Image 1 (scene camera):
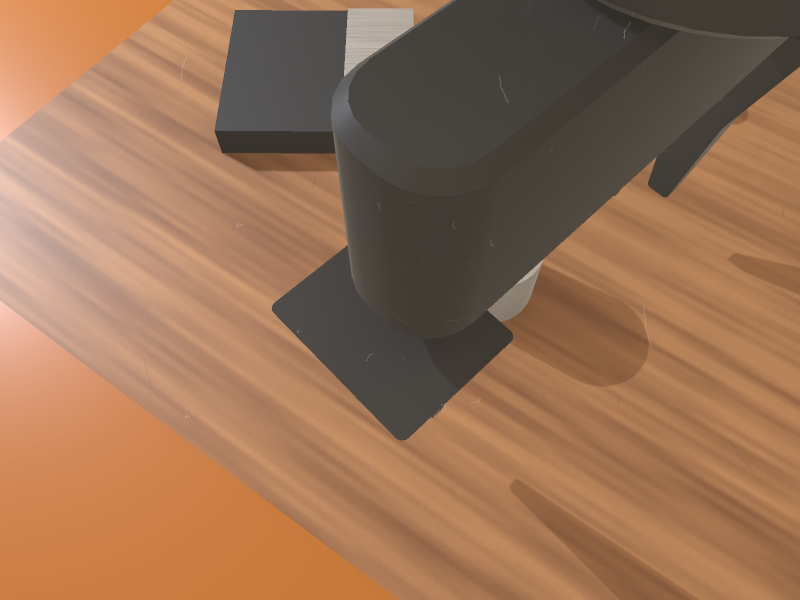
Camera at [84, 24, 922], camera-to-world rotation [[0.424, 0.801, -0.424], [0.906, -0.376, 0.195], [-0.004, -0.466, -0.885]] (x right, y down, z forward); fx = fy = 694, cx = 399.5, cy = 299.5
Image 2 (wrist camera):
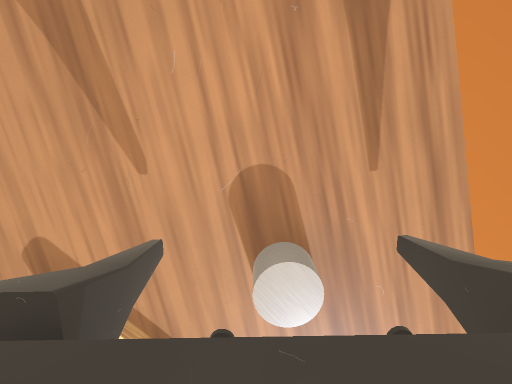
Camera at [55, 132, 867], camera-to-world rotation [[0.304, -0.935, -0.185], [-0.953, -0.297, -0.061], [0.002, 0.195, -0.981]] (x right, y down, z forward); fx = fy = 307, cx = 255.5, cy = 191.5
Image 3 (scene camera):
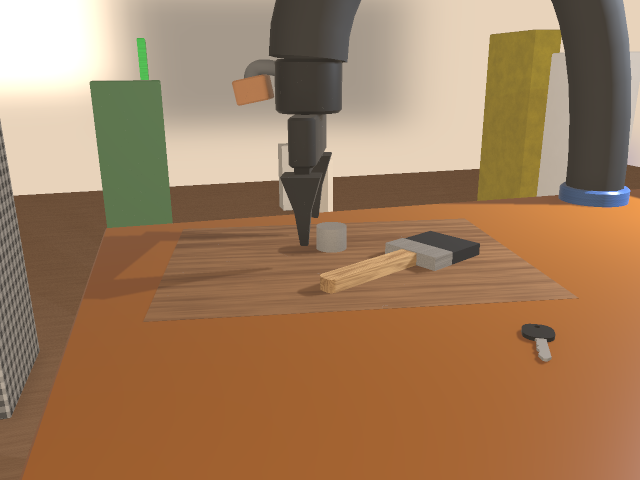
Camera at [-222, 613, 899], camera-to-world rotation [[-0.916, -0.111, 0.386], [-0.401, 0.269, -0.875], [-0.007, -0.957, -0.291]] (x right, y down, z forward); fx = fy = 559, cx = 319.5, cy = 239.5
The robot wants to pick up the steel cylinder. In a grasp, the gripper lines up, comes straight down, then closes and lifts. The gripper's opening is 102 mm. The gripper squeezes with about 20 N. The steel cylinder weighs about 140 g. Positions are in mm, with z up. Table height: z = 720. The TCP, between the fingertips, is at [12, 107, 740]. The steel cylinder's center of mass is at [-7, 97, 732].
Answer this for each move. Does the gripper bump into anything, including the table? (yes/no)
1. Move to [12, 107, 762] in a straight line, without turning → no
